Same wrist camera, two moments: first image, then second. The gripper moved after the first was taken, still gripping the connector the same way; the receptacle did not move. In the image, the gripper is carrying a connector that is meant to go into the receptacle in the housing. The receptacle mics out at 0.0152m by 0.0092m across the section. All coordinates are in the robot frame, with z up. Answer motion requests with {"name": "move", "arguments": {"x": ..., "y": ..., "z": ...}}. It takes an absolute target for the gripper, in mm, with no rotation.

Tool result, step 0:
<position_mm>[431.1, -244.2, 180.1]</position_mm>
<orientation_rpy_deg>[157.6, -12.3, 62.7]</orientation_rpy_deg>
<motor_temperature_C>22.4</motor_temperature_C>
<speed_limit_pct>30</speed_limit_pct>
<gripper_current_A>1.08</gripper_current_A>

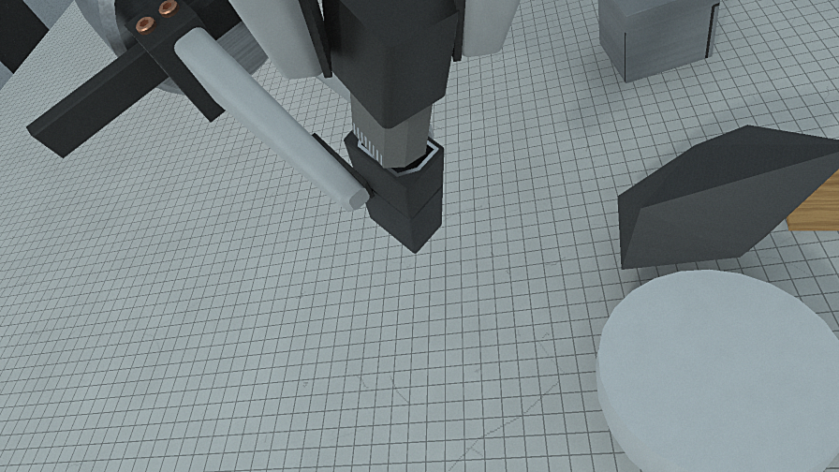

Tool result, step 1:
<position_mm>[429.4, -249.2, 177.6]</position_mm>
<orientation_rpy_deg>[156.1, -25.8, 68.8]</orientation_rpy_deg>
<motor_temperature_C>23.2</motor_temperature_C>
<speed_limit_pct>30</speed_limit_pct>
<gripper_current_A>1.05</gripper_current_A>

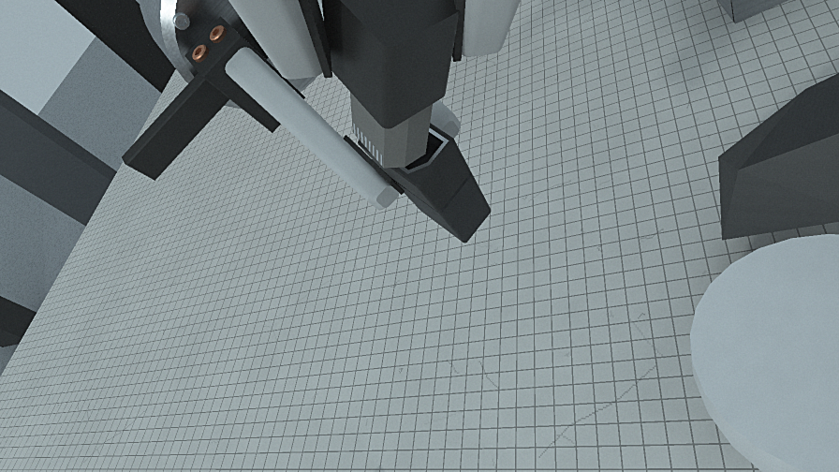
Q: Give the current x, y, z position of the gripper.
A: [429.4, -249.2, 177.6]

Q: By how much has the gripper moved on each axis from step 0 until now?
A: [-1.7, -5.0, -2.5]
